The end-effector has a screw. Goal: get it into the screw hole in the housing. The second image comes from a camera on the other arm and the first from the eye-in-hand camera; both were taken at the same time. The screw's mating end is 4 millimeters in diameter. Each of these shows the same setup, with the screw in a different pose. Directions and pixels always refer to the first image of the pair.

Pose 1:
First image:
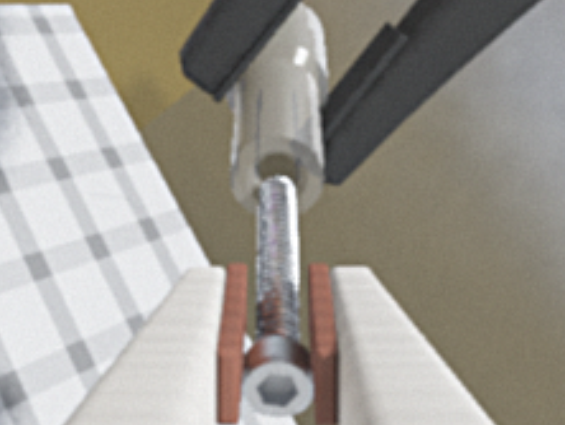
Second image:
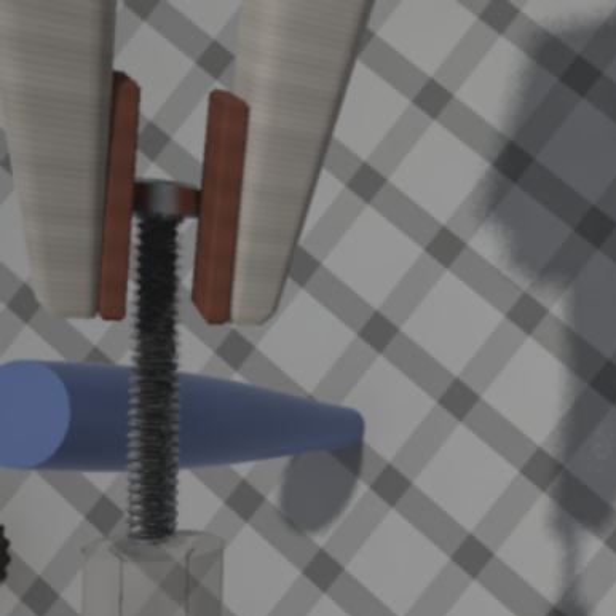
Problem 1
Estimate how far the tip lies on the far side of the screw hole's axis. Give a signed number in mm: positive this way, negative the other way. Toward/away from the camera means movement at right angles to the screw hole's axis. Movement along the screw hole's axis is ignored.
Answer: 1.5
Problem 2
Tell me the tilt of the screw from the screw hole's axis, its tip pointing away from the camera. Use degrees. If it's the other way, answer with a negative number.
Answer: 0
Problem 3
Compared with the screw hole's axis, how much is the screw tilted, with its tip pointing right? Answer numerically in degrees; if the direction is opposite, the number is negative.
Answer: 0
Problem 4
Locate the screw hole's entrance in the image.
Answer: [277, 178]
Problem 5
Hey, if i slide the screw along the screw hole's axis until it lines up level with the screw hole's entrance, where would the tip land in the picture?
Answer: [277, 190]

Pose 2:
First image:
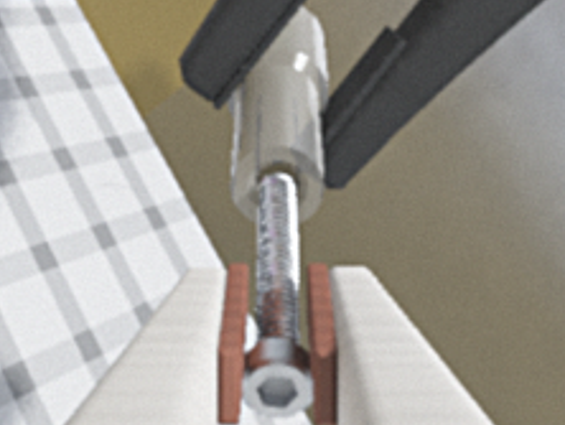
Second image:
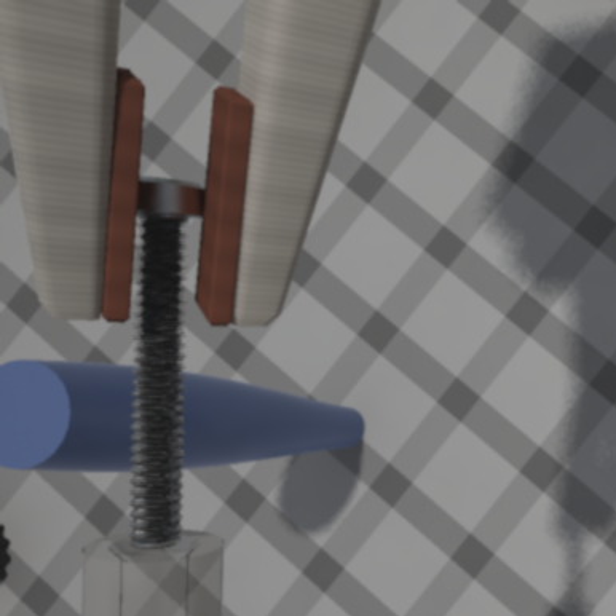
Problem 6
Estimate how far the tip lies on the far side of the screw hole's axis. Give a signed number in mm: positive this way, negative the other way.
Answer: 0.0
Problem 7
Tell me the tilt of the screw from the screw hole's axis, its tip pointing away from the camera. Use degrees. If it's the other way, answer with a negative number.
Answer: 0
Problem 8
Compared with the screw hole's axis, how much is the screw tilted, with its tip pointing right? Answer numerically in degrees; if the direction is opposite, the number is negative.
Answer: 0
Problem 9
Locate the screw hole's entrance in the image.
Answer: [277, 187]
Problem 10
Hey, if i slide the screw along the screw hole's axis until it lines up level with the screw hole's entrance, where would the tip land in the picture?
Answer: [277, 187]

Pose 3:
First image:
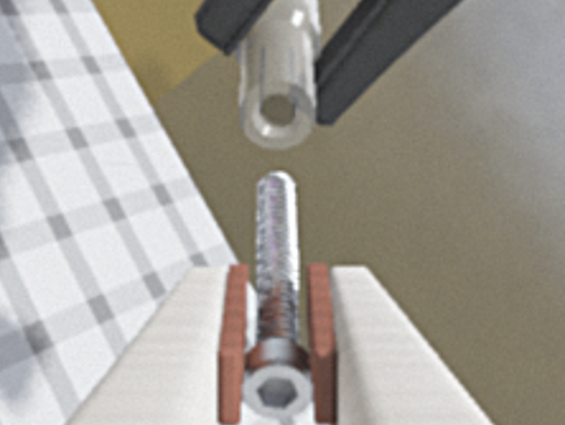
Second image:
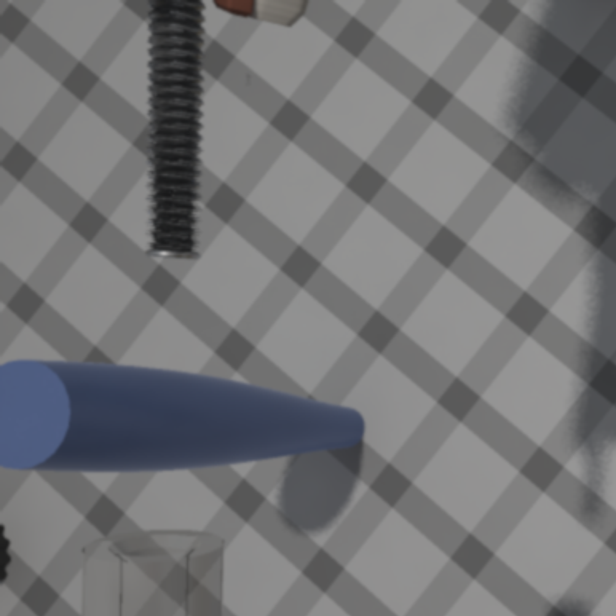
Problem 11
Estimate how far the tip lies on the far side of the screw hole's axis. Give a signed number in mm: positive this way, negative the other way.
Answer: -4.1
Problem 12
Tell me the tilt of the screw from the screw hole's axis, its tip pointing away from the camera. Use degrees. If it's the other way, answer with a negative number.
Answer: -1
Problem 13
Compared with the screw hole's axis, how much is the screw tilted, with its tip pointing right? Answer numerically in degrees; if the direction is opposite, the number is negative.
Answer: 0
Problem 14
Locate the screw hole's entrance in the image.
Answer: [277, 115]
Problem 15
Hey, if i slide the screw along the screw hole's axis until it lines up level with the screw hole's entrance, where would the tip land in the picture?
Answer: [276, 87]

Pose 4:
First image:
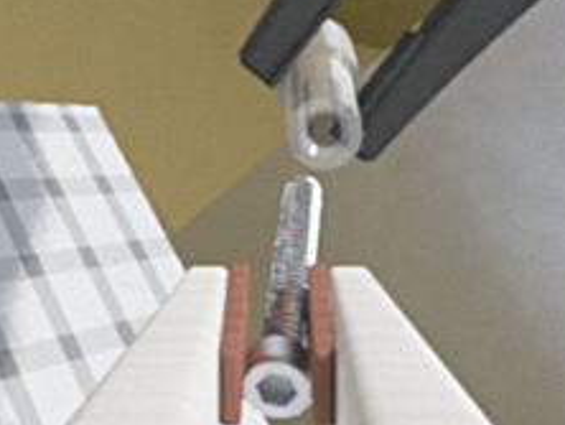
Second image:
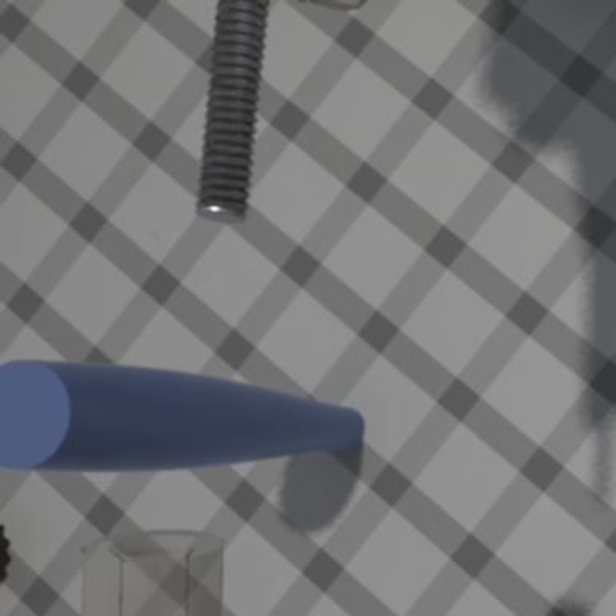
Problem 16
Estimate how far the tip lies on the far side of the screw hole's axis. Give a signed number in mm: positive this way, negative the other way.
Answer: -4.0
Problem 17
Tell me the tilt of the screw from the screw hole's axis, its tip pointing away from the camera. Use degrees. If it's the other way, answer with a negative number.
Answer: -8
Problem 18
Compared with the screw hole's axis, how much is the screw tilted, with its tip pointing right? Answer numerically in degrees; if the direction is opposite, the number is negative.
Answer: 6
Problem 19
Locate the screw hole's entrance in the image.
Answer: [324, 133]
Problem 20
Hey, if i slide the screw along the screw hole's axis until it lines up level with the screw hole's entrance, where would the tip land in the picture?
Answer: [298, 107]
